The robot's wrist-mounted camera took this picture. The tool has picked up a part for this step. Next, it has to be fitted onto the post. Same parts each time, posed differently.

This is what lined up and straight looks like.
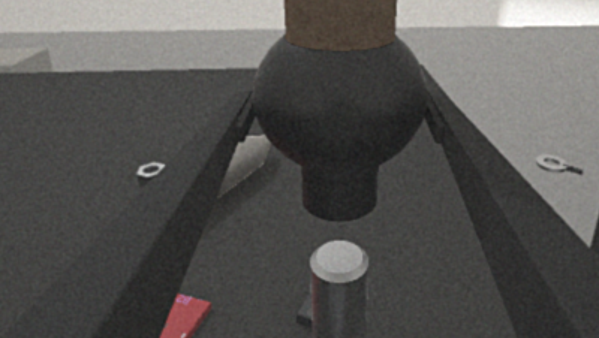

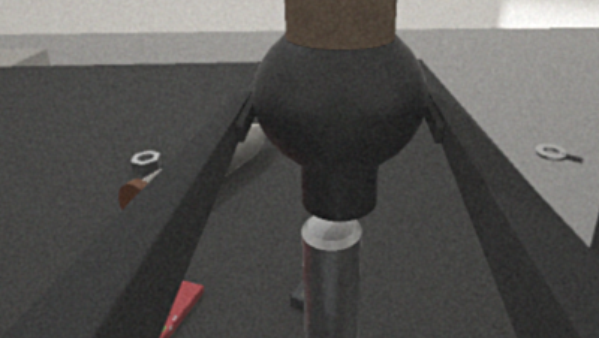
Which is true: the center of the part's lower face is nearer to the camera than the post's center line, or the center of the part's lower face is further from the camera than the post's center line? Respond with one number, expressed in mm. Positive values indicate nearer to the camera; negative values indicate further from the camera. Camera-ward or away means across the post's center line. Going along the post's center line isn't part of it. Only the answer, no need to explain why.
1
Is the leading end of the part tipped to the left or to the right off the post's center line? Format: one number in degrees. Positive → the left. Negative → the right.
0.1
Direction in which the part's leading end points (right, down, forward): [-0.01, 0.93, 0.37]
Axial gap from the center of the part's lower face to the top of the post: 10 mm

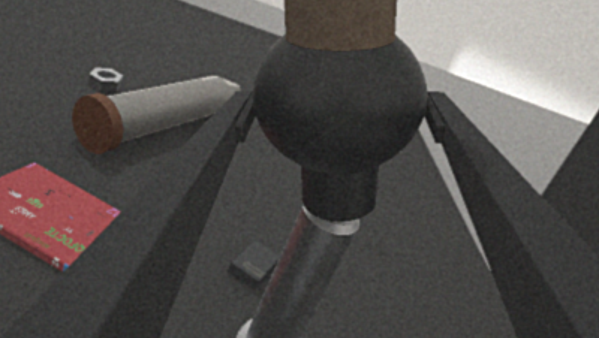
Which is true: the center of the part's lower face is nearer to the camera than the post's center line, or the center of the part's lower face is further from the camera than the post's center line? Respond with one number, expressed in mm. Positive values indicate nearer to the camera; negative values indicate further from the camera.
2
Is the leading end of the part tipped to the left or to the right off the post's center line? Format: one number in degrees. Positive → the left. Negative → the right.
-20.8
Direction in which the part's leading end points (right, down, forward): [-0.01, 0.93, 0.38]
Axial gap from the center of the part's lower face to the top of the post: 5 mm

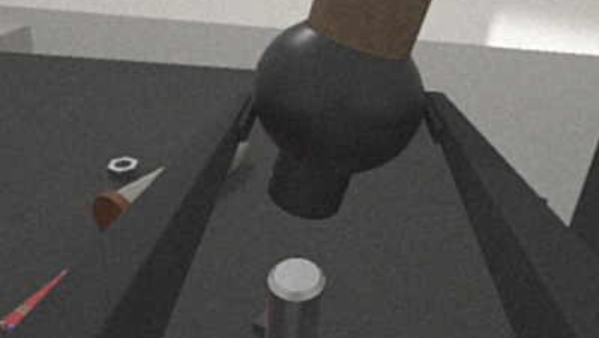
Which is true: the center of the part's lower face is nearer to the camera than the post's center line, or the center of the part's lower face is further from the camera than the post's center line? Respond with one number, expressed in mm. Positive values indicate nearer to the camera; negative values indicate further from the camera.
2
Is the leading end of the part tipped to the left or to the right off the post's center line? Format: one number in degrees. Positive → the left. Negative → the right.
12.4
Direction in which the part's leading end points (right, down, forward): [-0.31, 0.89, 0.33]
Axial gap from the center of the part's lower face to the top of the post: 33 mm

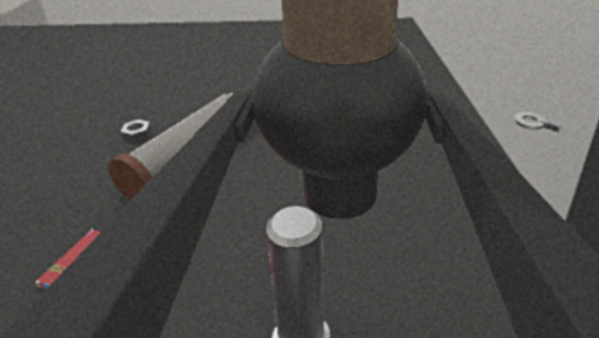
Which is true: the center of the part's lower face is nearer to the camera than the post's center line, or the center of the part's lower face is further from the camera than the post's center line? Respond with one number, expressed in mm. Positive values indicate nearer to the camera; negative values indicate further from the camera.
6
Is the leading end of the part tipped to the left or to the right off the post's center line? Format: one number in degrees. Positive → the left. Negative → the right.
-0.4
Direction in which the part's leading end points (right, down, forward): [0.00, 0.88, 0.48]
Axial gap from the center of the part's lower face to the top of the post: 17 mm

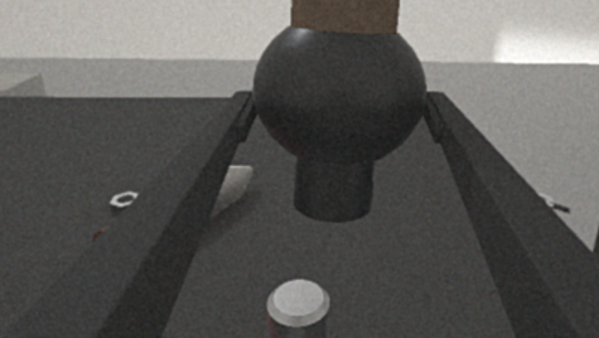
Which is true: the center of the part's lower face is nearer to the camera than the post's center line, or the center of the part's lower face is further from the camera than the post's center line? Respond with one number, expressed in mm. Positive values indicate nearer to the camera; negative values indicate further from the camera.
-4
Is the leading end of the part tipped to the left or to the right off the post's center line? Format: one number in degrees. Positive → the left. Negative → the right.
2.3
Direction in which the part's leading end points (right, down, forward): [-0.06, 0.98, 0.20]
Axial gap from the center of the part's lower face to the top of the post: 30 mm

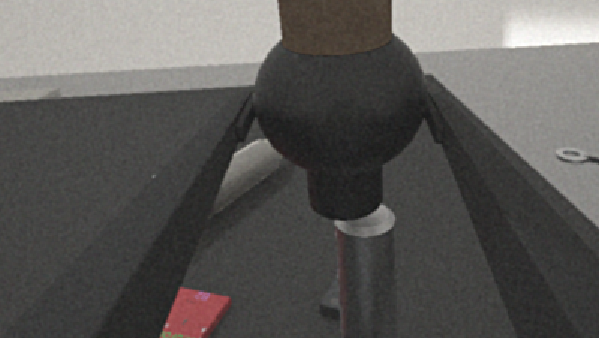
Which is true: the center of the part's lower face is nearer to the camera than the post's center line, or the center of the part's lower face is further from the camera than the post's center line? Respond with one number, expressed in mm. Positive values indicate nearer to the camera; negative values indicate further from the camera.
0
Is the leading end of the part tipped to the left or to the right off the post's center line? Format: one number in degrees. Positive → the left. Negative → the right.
-0.4
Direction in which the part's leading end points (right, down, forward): [0.05, 0.91, 0.41]
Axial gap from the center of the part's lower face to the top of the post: 6 mm

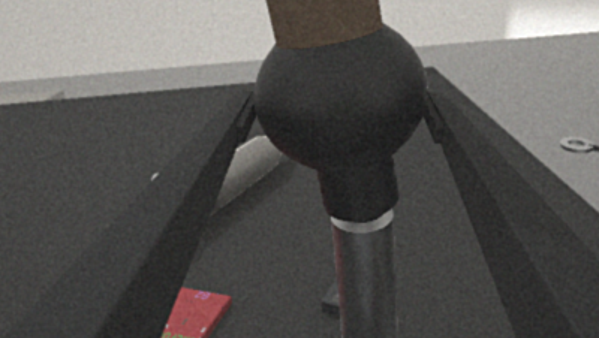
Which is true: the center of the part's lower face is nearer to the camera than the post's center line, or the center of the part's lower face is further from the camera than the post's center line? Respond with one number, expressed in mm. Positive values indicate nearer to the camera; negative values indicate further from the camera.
0
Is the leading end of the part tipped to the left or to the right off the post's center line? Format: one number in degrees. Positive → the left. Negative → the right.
-6.5
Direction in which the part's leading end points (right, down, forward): [0.18, 0.93, 0.31]
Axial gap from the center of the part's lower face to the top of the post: 3 mm
